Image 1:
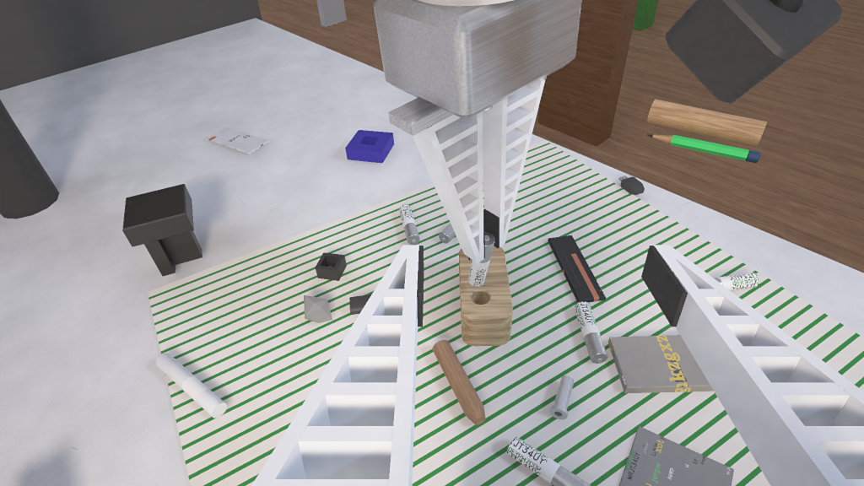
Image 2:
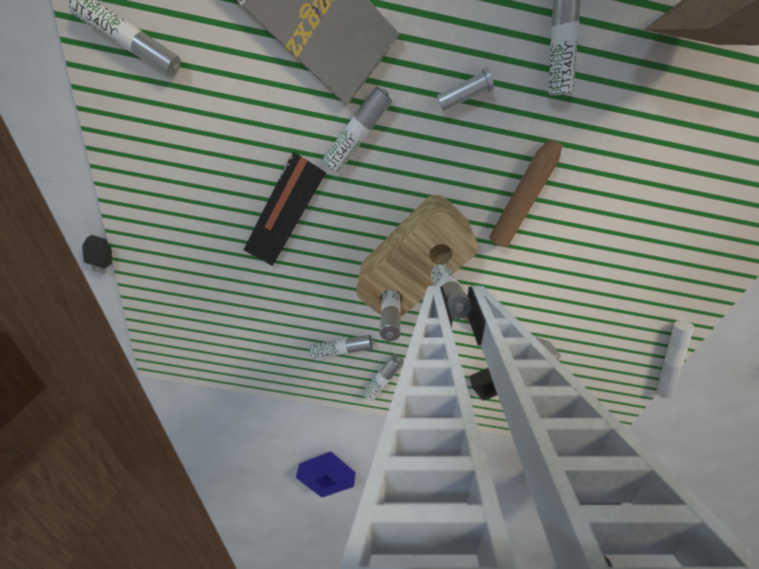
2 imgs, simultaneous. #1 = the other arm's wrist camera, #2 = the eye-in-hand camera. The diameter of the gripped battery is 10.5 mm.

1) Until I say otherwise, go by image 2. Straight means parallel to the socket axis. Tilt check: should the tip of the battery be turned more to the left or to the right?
right

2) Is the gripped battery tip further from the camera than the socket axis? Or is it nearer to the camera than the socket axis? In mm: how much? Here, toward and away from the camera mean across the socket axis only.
Further, 4.4 mm
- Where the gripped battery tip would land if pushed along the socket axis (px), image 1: (476, 292)
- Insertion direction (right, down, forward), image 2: [0.05, -0.52, 0.85]
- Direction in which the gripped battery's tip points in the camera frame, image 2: [0.00, -0.32, 0.95]
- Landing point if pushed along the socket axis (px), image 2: (438, 263)

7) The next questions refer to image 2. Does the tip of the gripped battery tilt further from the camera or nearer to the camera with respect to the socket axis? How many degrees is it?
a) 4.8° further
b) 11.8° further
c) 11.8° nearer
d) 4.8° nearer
b

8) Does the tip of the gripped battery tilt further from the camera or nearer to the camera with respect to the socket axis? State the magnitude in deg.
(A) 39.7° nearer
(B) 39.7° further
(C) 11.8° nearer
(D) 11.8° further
D

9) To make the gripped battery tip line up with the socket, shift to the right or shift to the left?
Right

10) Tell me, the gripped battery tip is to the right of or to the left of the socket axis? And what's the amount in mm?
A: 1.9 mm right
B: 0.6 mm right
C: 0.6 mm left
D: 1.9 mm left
D
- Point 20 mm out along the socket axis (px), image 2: (444, 274)
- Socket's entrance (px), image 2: (440, 255)
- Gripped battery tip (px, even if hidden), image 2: (440, 274)
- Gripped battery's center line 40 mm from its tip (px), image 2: (456, 303)
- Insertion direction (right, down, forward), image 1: [0.05, 0.75, 0.66]
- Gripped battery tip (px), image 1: (476, 280)
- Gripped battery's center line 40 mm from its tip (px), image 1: (485, 242)
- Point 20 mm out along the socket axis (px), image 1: (480, 275)
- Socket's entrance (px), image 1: (480, 296)
